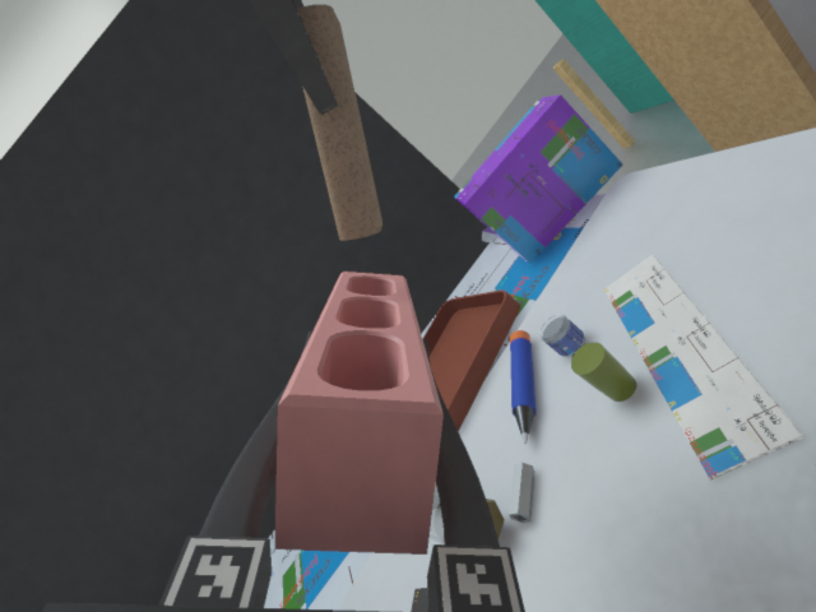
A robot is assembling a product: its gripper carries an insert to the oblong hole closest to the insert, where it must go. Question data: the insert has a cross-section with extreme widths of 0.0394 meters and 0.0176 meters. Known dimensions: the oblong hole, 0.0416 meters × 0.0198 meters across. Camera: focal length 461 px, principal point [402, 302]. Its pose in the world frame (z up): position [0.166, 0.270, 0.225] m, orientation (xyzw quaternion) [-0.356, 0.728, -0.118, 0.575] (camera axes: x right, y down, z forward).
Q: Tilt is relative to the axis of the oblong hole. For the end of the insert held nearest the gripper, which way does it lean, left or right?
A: left

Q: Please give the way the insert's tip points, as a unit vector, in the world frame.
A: [-0.10, 0.61, -0.78]

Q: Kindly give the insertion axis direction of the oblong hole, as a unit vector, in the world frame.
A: [-0.15, 0.81, -0.57]

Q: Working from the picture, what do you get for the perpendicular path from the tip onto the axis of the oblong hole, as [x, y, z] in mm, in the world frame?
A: [-2.0, -3.6, -4.5]

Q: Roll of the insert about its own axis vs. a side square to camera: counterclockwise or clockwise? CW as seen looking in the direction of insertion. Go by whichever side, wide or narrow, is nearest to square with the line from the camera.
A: clockwise

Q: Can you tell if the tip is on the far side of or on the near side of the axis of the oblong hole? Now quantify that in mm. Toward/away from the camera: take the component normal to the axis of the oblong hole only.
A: Can't tell exactly from this view: somewhere between 4 mm to the near side and 8 mm to the far side. A closer look or another angle would help.

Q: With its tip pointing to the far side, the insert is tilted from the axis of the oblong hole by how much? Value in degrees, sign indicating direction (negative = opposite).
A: 3

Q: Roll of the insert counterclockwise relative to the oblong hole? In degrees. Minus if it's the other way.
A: -3

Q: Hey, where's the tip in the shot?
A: [362, 230]

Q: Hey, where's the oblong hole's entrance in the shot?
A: [371, 284]

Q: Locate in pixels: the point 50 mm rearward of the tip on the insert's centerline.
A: [335, 111]

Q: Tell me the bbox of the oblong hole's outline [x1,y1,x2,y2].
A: [348, 276, 394, 295]

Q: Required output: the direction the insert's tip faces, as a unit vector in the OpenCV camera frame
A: [0.20, 0.93, 0.30]

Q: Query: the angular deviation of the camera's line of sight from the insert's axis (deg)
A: 82°

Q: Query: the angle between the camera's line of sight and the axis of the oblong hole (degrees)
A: 78°

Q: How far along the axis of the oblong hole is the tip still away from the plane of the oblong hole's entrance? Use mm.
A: 24 mm

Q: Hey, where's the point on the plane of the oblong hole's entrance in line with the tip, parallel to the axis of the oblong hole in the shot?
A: [359, 283]
